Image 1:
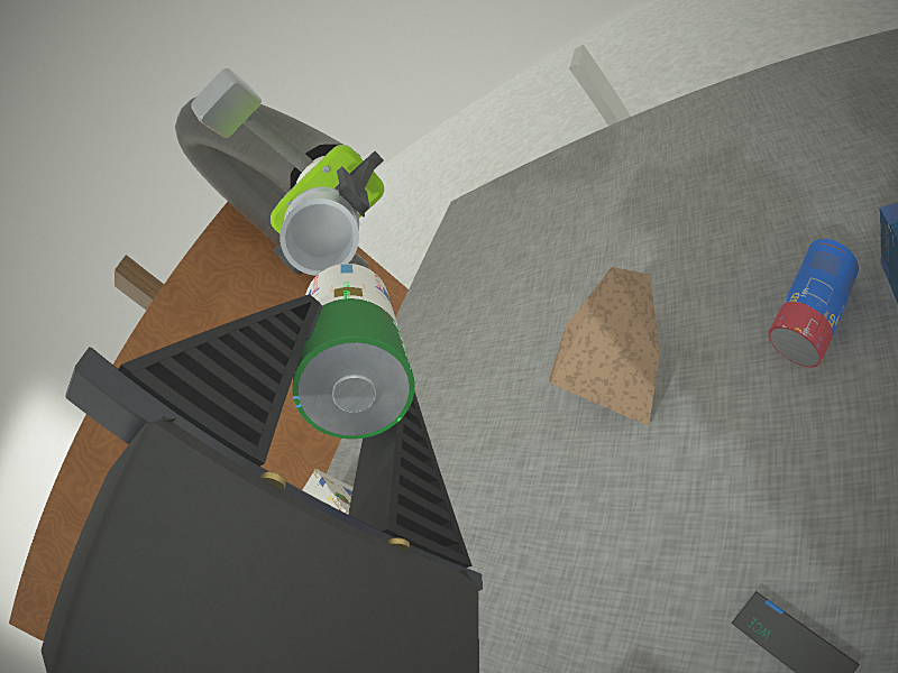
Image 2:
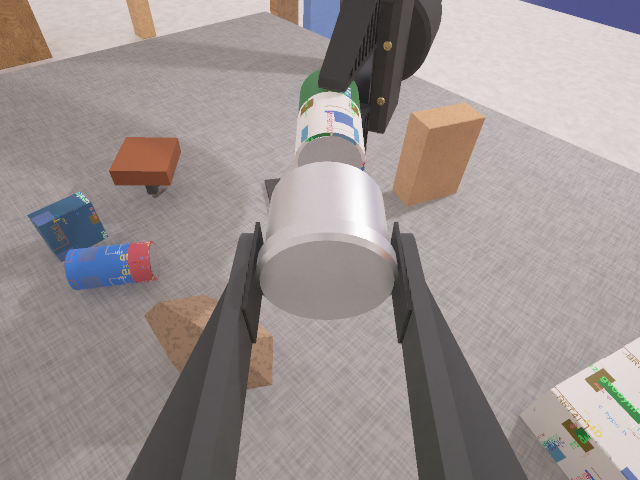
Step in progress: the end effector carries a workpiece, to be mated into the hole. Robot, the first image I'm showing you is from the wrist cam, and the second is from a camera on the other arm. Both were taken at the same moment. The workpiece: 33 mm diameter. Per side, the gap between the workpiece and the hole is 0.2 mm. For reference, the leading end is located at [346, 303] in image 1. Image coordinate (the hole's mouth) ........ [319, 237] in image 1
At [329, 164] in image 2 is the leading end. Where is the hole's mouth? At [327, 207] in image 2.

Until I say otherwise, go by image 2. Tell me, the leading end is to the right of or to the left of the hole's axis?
Right

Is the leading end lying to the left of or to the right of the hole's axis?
Right

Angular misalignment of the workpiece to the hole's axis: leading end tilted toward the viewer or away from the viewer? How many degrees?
0°

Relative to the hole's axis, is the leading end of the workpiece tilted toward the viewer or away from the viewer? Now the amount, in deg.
0°

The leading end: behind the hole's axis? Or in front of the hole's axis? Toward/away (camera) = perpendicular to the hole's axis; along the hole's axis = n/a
Behind

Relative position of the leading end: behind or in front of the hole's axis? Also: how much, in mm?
18 mm behind
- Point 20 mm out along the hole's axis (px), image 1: [317, 249]
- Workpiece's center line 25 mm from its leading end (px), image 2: [329, 133]
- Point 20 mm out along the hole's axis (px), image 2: [327, 171]
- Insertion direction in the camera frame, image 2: [0.00, 0.76, -0.66]
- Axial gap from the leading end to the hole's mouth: 49 mm
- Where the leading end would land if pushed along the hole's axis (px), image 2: [330, 243]
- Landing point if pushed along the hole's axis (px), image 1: [344, 265]

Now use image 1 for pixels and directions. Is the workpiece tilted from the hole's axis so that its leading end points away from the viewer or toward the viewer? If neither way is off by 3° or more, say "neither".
neither

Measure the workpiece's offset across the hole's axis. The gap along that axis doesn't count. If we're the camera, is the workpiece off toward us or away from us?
away from us

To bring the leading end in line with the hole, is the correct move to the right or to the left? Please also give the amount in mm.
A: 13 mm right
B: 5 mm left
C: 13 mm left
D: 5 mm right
C
